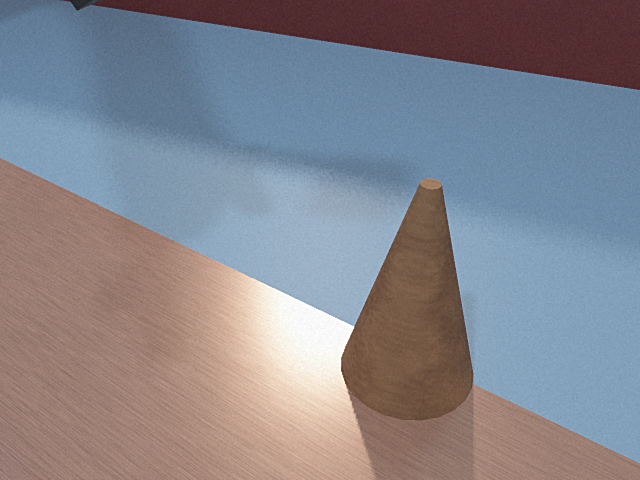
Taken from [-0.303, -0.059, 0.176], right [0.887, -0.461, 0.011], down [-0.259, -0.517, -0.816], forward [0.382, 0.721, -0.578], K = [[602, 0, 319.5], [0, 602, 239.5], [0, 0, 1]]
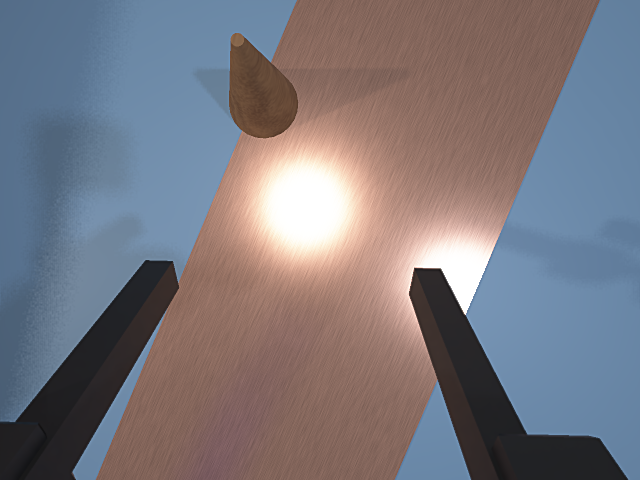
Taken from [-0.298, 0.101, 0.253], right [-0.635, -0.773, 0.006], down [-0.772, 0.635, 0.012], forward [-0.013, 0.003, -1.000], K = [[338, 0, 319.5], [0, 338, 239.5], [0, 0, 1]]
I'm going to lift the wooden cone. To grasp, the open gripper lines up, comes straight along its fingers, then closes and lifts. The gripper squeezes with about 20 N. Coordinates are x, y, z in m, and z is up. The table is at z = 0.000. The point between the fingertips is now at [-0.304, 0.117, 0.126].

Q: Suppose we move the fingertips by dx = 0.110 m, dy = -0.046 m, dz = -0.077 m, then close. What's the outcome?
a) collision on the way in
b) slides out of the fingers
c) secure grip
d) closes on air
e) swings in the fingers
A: c

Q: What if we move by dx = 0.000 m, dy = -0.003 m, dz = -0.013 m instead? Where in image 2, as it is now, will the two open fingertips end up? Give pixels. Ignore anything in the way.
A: [196, 265] and [408, 271]

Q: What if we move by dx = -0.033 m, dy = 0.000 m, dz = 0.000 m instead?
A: [232, 342] and [466, 348]

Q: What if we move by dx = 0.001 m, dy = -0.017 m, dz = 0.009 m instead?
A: [202, 243] and [455, 250]

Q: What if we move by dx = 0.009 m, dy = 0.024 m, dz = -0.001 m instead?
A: [113, 294] and [346, 300]

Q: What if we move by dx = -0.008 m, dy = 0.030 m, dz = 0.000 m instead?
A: [127, 340] and [362, 346]

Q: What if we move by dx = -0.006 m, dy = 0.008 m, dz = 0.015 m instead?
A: [152, 309] and [417, 316]

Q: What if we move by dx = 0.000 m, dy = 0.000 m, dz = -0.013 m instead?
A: [189, 270] and [402, 276]
